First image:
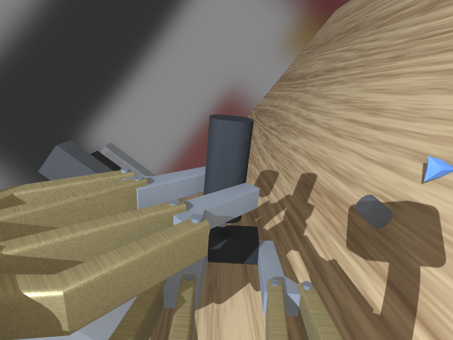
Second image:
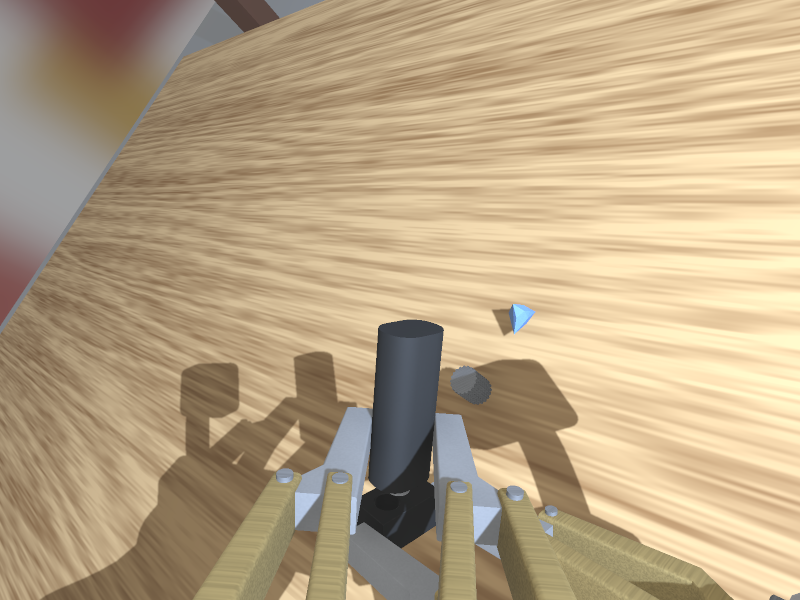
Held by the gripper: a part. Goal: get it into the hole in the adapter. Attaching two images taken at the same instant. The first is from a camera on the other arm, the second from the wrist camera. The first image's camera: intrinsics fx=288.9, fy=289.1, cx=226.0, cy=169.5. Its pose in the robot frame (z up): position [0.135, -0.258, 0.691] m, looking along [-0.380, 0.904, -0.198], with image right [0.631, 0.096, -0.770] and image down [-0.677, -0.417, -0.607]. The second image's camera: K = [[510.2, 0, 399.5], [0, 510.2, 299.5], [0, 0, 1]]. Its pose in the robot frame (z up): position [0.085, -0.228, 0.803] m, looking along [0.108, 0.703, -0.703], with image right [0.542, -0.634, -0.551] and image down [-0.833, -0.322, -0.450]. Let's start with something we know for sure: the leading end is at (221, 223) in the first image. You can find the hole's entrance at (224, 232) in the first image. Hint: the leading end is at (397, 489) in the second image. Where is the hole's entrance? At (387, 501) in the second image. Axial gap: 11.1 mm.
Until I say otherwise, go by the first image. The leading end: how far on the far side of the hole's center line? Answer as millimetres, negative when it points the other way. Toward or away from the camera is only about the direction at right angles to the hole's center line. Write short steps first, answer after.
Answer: The first image: leading end at (221, 223), hole at (224, 232)
The second image: leading end at (397, 489), hole at (387, 501)
Let g be the gap along the axis, d the offset away from the first image's camera, and s the offset to the right in the first image
s ≈ -2.5 mm
In the first image it looks 5.2 mm out along the axis: 0.85 g + 0.53 d = 5.2
In the second image it looks 3.8 mm across the axis (right is positive): -0.7 d + 0.71 s = 3.8
Solving: g = 11.1 mm, d = -8.0 mm
=> -8.0
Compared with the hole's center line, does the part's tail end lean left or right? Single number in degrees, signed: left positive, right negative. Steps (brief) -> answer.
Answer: Leading end at (221, 223)
50 mm back along its center line: (229, 139)
If it were straight, that would be at (223, 139)
The difference has a component of 6.0 px right
At about 1.9 px/mm, that's 6.0 / 1.9 = 3.2 mm
Its tail end leans asin(3.2 / 50) = 4° that way, so its leading end points left
=> -4
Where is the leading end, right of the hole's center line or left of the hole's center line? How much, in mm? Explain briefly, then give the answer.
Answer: Leading end at (221, 223), hole at (224, 232)
Gap along the axis ≈ 11.1 mm
Pushed straight in, it lands at (220, 239)
Its miss has a component of 4.0 px left
Scale that way ≈ 1.64 px/mm
Offset = 4.0 / 1.64 = 2.4 mm
=> Left, 2.4 mm
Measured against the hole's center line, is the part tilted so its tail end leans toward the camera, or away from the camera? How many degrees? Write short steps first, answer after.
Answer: Leading end at (221, 223)
50 mm back along its center line: (229, 139)
If it were straight, that would be at (223, 139)
The difference has a component of 0.1 px away from the camera
At about 0.46 px/mm, that's 0.1 / 0.46 = 0.2 mm
Its tail end leans asin(0.2 / 50) = 0° that way
=> 0°
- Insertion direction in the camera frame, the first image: [-0.03, 0.94, 0.34]
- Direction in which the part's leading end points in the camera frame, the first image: [-0.10, 0.94, 0.34]
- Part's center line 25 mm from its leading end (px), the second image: (403, 426)
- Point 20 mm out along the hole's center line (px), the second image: (388, 456)
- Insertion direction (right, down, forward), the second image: [-0.03, 0.96, 0.28]
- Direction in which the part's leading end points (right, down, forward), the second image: [-0.07, 0.97, 0.24]
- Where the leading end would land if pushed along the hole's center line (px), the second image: (397, 514)
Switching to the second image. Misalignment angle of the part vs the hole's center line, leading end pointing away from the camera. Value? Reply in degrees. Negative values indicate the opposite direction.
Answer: -3
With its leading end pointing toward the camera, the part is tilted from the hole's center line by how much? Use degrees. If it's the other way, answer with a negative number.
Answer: 3
